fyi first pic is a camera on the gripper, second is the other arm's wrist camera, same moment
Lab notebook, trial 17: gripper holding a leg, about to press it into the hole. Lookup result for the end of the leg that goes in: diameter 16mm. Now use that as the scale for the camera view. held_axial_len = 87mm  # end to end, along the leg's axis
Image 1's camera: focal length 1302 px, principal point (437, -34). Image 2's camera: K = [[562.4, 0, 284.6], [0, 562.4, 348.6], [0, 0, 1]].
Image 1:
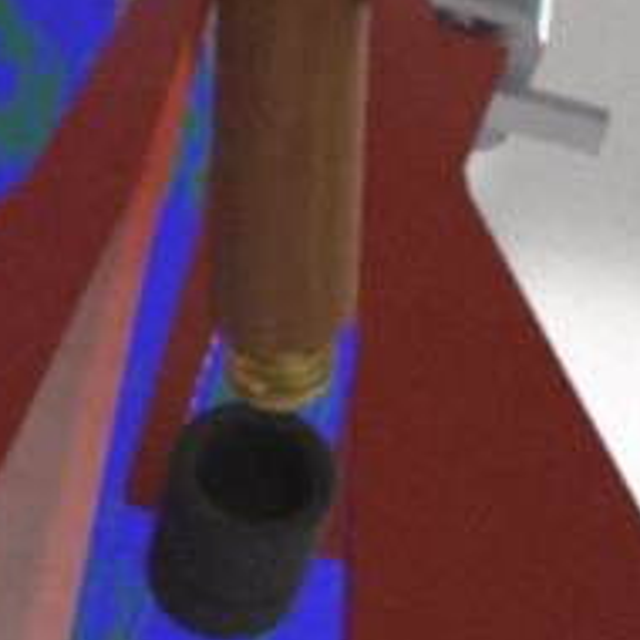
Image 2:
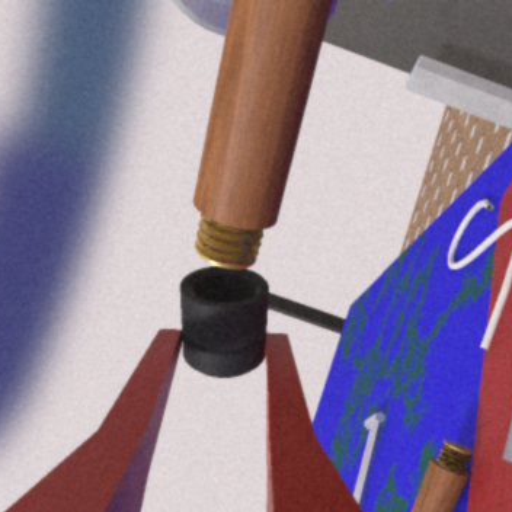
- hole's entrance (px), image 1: (256, 465)
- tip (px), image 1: (279, 371)
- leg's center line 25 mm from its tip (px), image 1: (285, 225)
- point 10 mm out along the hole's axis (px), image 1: (271, 415)
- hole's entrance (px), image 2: (224, 284)
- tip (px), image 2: (225, 254)
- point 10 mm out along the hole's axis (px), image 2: (225, 249)
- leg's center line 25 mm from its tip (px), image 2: (247, 155)
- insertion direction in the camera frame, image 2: [-0.06, 0.83, 0.56]
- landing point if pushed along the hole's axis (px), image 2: (225, 296)
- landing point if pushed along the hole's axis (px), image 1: (262, 428)
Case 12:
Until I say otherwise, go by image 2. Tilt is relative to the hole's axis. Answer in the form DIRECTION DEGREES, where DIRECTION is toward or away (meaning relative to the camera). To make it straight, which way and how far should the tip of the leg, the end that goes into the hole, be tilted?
toward 3
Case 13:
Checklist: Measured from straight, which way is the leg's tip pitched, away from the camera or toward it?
The tip is pitched 3° away from the camera.
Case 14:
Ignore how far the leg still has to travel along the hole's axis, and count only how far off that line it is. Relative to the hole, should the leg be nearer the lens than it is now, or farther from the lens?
Farther
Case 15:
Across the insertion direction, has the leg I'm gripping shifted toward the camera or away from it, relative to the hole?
It has shifted toward the camera.
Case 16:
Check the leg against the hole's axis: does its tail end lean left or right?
right
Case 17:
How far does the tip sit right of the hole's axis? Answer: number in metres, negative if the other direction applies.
+0.0002
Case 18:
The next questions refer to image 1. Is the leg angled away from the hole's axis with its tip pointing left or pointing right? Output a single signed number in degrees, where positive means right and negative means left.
+11
